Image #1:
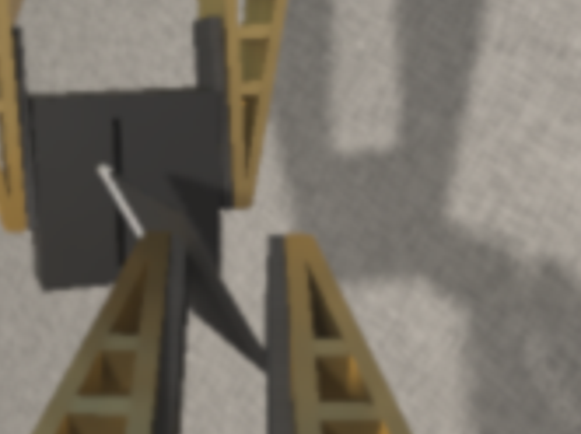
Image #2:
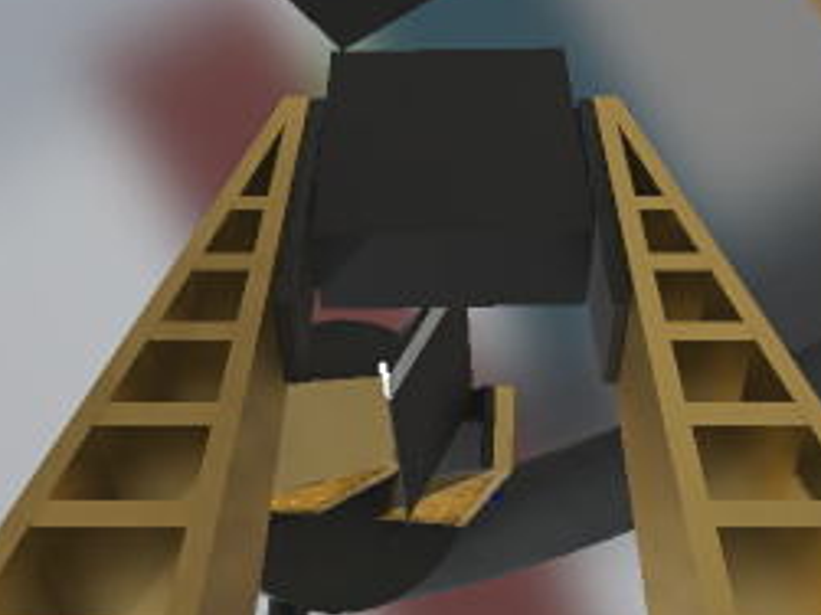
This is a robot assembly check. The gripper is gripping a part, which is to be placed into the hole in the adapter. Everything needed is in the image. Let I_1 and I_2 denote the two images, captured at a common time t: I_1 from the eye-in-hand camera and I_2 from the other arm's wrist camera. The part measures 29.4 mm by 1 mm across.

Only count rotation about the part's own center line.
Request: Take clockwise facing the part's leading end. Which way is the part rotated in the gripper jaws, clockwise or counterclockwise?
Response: Clockwise

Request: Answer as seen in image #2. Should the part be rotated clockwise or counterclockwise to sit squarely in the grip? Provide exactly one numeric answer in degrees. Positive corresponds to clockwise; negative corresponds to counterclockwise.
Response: -31

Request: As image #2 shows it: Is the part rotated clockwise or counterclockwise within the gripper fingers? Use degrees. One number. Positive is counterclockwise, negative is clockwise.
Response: -31
